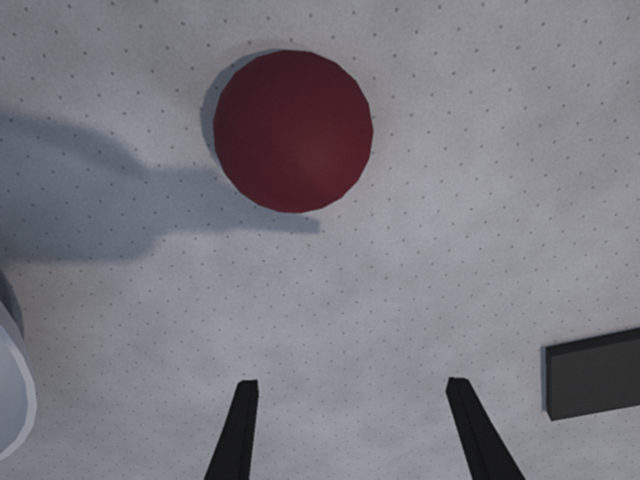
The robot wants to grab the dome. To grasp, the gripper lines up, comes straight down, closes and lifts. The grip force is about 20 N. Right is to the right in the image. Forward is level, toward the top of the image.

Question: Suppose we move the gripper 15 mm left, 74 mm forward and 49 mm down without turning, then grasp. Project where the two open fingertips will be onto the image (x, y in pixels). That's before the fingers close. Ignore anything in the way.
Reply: (195, 37) and (385, 38)

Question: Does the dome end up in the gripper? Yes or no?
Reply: No

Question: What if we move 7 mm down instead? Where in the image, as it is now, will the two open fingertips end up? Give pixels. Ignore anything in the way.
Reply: (261, 364) and (439, 361)

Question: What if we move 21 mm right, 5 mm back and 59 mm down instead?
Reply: (331, 262) and (459, 260)
